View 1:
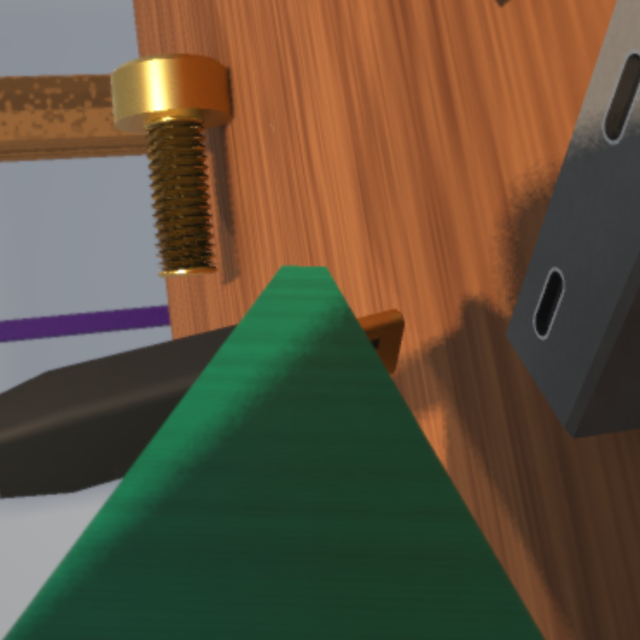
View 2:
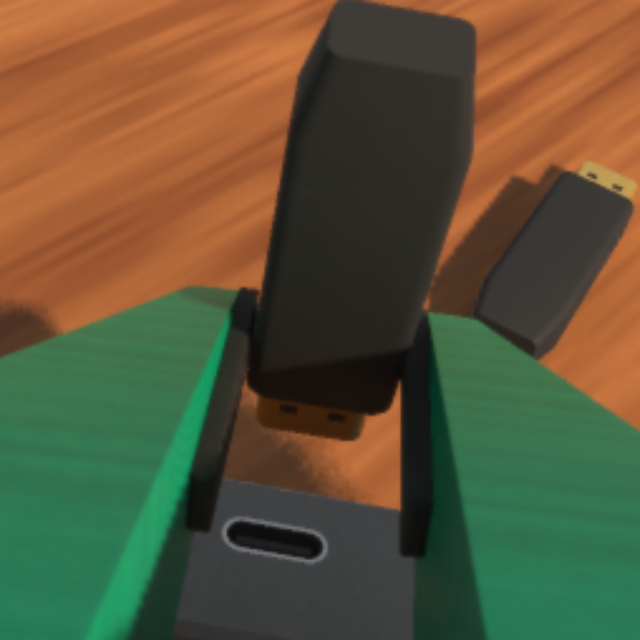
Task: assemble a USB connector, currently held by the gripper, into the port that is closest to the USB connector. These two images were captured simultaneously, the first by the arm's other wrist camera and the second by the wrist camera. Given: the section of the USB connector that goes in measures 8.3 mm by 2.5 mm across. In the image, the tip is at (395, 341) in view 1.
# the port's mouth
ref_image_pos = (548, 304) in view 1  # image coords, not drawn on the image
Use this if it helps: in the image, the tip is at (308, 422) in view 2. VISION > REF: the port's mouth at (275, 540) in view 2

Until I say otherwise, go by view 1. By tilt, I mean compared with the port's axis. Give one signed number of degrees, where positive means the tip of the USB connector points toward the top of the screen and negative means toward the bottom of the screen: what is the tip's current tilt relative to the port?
8

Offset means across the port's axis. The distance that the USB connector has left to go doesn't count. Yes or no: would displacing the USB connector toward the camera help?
No

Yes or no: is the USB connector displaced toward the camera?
Yes

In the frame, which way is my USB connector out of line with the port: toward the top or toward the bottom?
bottom

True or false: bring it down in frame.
False

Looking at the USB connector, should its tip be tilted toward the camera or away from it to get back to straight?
toward

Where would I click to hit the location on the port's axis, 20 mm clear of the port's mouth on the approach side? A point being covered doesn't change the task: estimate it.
(376, 322)

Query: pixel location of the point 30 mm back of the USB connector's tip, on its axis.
(100, 421)

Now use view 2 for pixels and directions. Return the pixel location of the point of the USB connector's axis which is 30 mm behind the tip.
(374, 156)

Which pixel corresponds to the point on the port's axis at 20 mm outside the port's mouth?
(316, 385)

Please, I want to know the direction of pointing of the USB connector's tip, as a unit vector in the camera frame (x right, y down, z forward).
[-0.14, 0.66, 0.74]

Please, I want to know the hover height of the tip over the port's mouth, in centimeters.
1.89 cm

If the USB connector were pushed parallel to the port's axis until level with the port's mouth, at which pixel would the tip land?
(269, 567)

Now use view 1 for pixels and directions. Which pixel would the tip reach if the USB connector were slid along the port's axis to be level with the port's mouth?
(561, 322)
